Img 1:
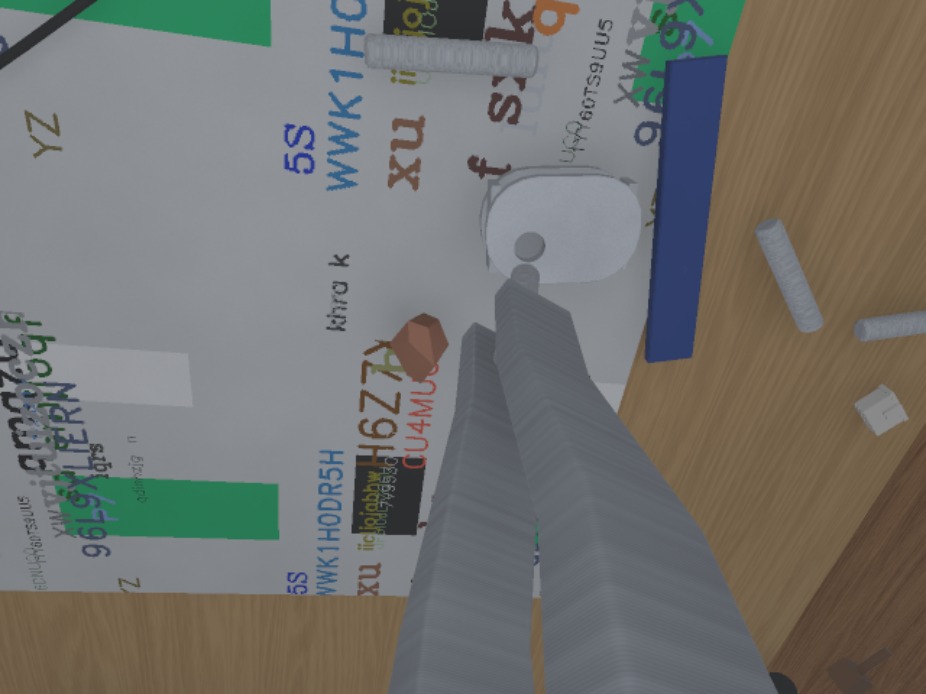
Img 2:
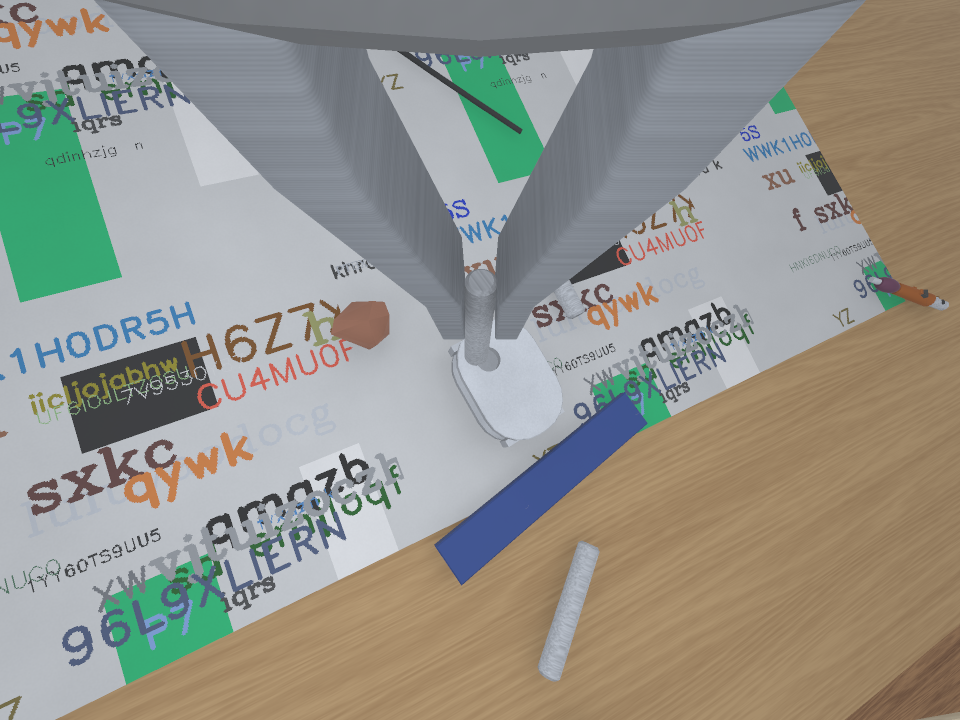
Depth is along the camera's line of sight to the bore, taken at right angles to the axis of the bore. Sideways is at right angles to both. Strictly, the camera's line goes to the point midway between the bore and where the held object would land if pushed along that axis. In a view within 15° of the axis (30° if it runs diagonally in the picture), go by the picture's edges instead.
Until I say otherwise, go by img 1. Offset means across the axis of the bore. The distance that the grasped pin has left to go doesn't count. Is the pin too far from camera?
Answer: Yes

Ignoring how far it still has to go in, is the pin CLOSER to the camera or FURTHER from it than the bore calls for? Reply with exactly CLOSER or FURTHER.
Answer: FURTHER

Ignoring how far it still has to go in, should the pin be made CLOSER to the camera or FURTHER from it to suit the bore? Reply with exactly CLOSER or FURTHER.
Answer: CLOSER

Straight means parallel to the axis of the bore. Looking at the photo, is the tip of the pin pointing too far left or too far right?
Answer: It's pointing too far right.

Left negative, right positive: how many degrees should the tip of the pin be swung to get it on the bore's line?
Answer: -14°

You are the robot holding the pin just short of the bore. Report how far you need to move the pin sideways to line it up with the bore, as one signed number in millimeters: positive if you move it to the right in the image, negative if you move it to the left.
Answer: +5.8 mm

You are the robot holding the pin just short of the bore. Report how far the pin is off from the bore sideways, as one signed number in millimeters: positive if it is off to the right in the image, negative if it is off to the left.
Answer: -5.8 mm
